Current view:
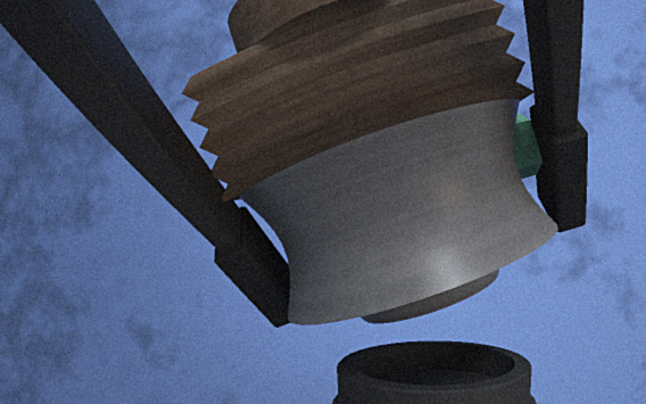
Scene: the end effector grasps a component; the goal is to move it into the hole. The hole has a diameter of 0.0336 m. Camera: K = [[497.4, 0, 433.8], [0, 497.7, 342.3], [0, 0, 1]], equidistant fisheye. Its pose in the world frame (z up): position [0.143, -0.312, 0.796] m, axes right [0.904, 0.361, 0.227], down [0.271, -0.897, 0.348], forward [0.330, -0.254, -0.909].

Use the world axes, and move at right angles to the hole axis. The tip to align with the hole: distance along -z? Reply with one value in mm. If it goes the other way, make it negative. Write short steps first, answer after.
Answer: Move right ≈ 0.9 mm, along [0.91, 0.36, 0.22]
Move to the far side ≈ -3.4 mm, along [0.26, -0.05, -0.96]
z: 0.9 × 0.22 + -3.4 × -0.96 = 3.5 mm
Final answer: -3.5

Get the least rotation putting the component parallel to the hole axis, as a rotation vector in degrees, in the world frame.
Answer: [-2, -4, -19]

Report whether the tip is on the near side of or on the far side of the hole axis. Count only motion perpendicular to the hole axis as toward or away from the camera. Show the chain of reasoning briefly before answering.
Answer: Tip at (429, 292), hole at (434, 360)
Gap along the axis ≈ 13.7 mm
Pushed straight in, it lands at (429, 356)
Its miss has a component of 4.1 px to the far side
Scale that way ≈ 1.18 px/mm
Offset = 4.1 / 1.18 = 3.5 mm
Final answer: Far side

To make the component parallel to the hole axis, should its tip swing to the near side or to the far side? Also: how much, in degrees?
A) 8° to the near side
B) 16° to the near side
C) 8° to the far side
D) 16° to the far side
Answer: A

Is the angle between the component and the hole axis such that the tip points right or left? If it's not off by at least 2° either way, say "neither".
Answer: Right

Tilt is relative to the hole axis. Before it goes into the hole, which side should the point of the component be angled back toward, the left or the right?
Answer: It should be angled back toward the left.

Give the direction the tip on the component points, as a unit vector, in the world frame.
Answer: [0.63, -0.77, 0.08]

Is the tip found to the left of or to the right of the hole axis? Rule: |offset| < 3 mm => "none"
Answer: none

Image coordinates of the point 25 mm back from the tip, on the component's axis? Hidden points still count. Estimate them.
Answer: (390, 178)

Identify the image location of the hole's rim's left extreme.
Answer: (354, 360)

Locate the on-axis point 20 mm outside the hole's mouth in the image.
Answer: (434, 263)

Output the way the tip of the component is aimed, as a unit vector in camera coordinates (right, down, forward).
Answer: [0.31, 0.89, 0.33]

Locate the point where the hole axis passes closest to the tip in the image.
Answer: (434, 294)
